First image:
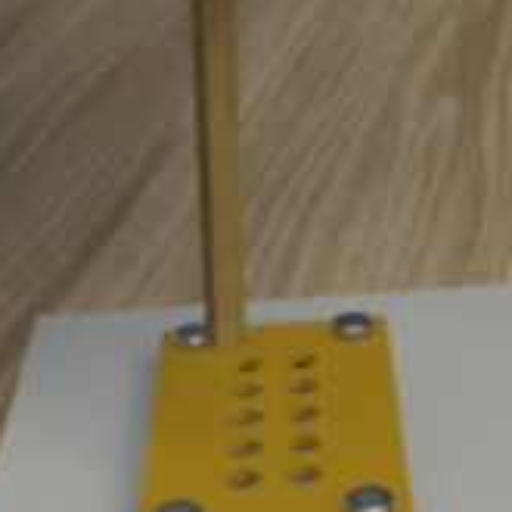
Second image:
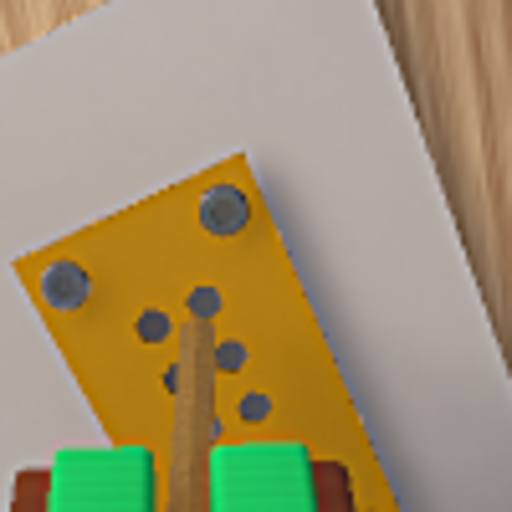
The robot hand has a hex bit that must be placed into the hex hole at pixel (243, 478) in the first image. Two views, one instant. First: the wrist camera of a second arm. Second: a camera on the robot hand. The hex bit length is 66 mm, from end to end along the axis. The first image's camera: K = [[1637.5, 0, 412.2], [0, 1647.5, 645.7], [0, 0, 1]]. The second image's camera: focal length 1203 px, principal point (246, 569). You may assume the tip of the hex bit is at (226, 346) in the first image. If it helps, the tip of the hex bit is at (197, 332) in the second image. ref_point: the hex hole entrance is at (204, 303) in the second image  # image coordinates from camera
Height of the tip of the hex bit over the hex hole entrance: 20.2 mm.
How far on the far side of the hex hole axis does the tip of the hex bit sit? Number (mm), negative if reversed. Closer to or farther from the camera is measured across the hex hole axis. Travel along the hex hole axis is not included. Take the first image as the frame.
-3
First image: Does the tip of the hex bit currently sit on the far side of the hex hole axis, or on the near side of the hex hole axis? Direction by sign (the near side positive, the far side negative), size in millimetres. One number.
3
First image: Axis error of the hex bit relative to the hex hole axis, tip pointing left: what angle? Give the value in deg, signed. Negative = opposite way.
4
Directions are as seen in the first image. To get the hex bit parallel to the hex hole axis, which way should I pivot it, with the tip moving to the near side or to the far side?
far side
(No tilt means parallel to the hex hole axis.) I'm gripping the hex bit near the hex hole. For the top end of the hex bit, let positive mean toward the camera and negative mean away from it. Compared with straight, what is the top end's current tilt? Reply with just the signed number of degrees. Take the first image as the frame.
-4
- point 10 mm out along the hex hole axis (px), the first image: (235, 410)
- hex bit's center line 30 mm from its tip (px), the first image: (216, 95)
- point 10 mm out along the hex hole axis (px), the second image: (205, 326)
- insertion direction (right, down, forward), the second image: [-0.05, -0.50, 0.87]
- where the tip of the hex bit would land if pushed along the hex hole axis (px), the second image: (195, 285)
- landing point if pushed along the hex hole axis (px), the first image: (242, 489)
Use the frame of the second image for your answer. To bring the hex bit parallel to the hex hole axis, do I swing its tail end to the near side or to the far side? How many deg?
near side, 6°
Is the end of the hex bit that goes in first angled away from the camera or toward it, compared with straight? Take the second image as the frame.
toward
